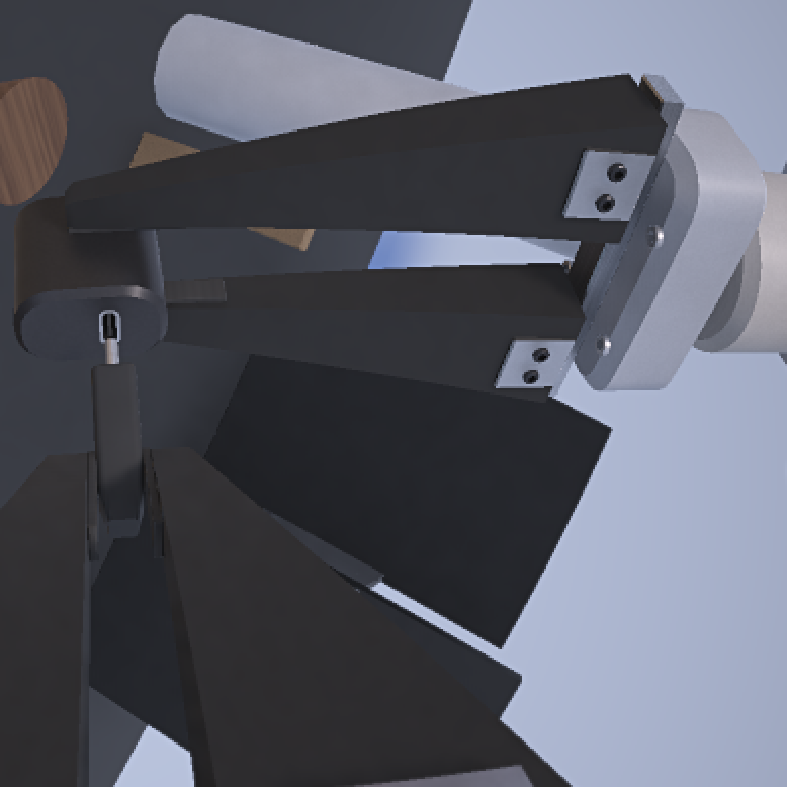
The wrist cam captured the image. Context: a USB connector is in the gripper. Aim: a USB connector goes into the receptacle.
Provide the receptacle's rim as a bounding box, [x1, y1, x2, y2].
[102, 312, 117, 342]
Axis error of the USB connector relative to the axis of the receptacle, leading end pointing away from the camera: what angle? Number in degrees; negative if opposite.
-6
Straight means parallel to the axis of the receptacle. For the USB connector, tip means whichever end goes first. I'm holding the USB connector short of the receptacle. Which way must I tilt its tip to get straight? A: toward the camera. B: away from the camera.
B
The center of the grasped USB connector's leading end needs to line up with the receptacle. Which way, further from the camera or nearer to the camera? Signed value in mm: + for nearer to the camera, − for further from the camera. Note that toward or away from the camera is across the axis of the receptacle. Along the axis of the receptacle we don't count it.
-0.1
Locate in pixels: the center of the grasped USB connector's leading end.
[111, 350]
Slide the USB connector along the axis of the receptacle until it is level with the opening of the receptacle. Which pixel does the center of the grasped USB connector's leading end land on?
[109, 327]
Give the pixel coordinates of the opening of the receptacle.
[109, 327]
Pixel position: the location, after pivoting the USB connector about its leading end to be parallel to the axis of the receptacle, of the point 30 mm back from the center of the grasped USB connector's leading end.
[121, 482]
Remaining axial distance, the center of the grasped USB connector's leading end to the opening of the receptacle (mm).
6.0 mm
